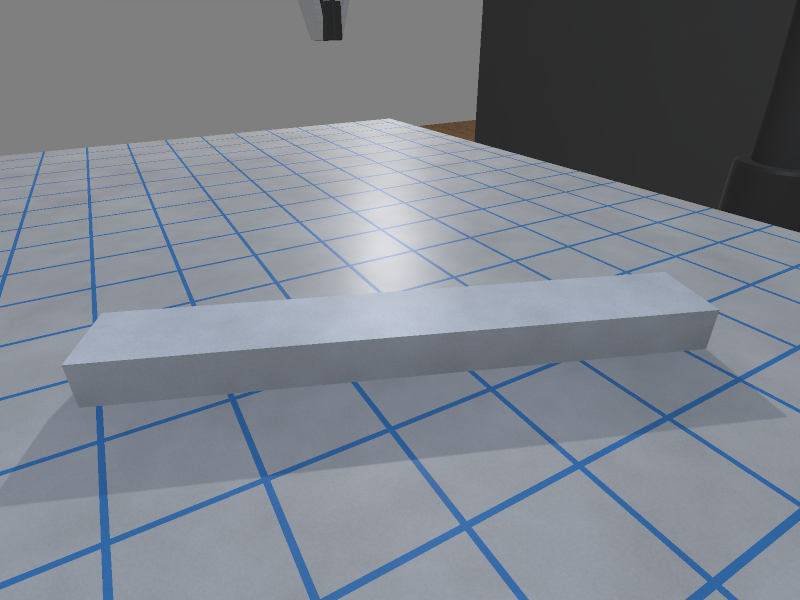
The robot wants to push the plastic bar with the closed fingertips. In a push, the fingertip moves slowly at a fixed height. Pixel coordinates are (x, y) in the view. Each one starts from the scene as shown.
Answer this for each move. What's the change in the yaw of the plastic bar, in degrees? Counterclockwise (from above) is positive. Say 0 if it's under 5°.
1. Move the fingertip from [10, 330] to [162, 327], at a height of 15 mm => 0
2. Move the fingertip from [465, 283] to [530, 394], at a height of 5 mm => -30
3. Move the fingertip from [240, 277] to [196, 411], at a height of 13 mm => 26
